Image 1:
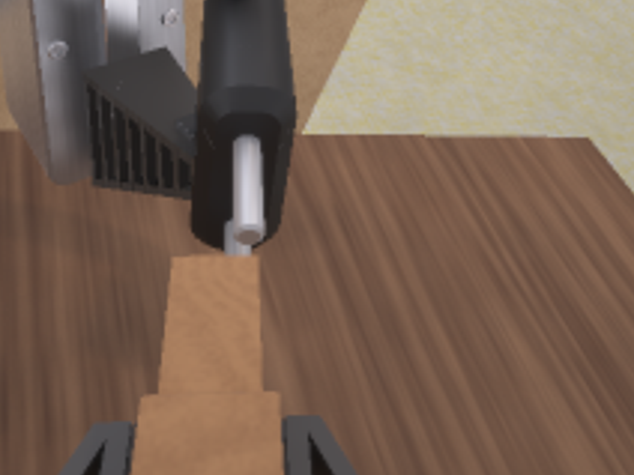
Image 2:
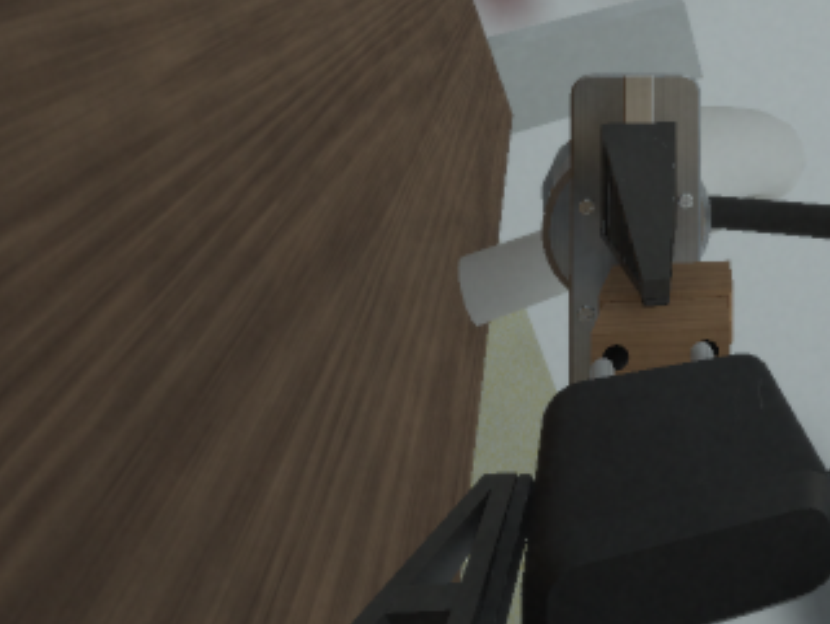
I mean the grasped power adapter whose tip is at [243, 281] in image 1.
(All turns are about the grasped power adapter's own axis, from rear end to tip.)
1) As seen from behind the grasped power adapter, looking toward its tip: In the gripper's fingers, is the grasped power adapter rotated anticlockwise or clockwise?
anticlockwise
